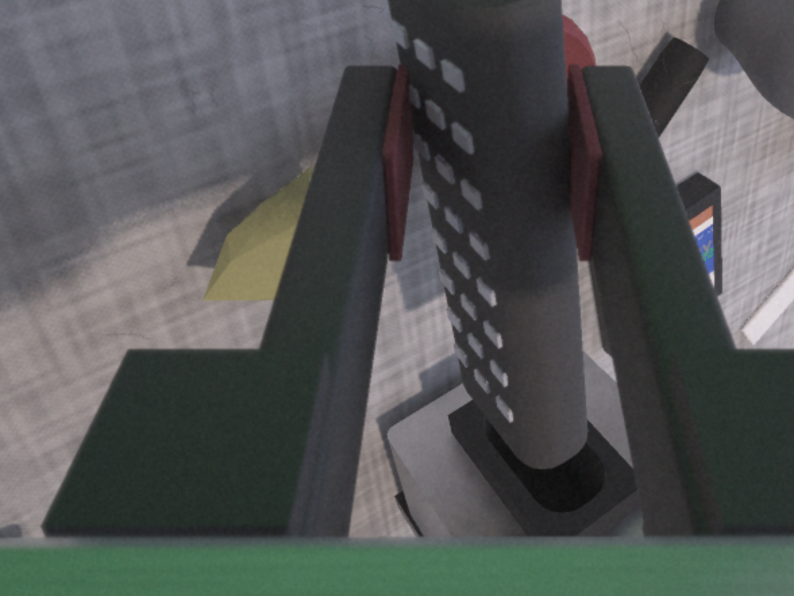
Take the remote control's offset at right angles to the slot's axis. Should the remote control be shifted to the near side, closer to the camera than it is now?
No
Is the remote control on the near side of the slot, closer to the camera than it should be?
Yes
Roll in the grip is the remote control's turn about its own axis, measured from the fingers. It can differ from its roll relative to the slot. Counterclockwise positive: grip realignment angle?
-32°
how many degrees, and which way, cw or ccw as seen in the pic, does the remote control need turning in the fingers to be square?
32° cw
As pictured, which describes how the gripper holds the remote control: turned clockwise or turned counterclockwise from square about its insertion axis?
It's held turned counterclockwise from square.
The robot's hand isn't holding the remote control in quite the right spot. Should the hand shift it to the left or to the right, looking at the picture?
It should shift it to the right.
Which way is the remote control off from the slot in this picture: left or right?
left
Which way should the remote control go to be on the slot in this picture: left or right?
right
